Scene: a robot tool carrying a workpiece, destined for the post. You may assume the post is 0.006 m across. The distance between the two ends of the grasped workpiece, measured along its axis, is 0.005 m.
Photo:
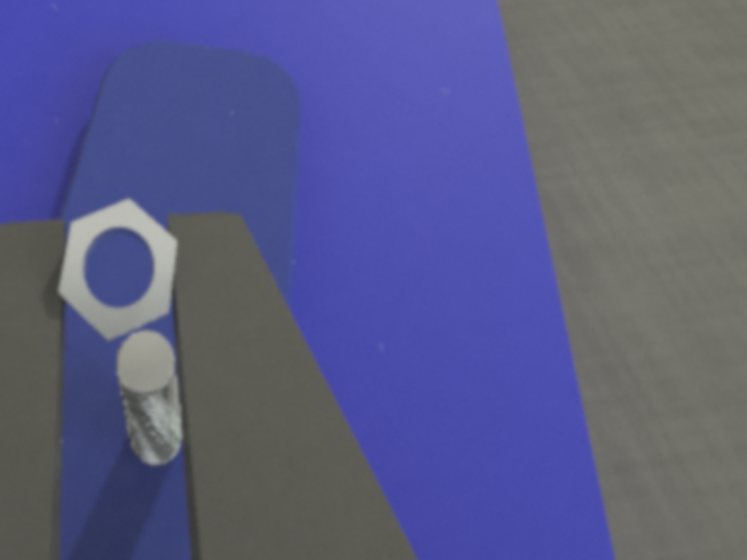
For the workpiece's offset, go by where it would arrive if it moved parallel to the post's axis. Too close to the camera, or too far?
Too far.

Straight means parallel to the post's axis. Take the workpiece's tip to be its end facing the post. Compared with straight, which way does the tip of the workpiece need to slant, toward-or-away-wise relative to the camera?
Toward the camera

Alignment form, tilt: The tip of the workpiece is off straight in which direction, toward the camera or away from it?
The tip is off straight by 21° away from the camera.

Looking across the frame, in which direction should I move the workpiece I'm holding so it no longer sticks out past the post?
To the right.

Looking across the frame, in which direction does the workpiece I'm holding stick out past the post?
To the left.

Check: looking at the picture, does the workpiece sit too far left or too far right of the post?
Too far left
